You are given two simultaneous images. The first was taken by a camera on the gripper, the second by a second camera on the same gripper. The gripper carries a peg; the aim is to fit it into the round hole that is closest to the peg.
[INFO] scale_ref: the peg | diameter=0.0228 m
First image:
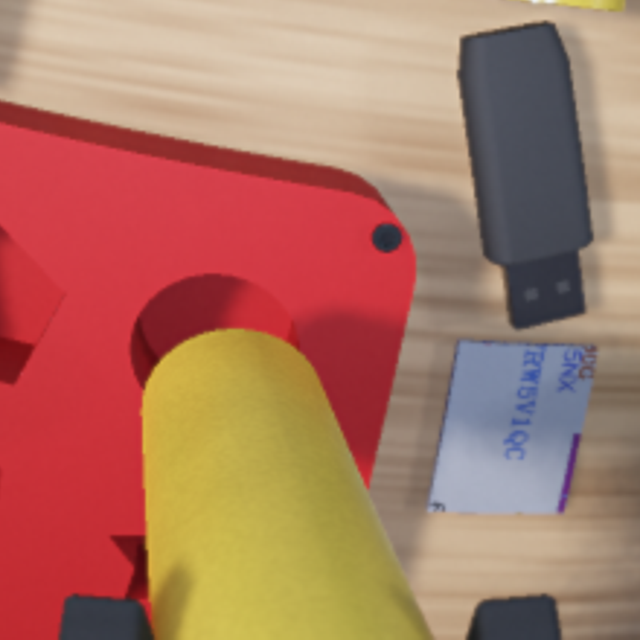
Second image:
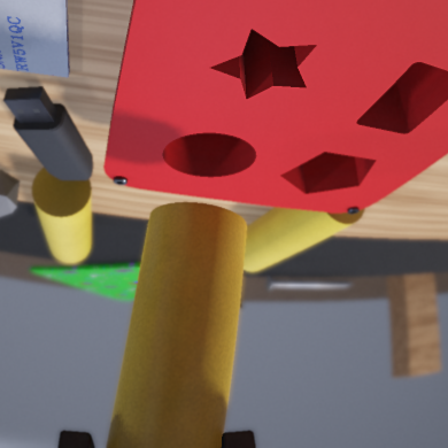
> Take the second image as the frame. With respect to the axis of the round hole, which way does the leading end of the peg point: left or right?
Right
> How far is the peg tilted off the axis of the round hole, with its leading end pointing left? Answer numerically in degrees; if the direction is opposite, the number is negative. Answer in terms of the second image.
-5
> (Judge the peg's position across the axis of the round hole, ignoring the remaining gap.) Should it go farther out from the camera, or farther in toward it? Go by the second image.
Farther out from the camera, 1 mm.
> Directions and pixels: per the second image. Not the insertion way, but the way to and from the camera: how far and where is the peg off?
1 mm too close to the camera
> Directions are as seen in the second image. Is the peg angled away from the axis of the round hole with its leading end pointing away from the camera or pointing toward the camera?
Away
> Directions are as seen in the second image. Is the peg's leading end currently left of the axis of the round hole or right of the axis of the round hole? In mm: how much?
Left, 2 mm
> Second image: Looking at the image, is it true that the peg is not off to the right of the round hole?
Yes
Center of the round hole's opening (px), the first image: x=214, y=352
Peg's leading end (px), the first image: x=233, y=409
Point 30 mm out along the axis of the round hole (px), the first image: x=212, y=438
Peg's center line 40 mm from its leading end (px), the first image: x=275, y=589
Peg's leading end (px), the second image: x=197, y=223
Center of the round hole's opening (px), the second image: x=209, y=157
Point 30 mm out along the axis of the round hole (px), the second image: x=206, y=273
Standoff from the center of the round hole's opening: 18 mm
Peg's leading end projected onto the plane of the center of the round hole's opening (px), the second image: x=200, y=154
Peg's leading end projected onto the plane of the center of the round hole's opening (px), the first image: x=232, y=360
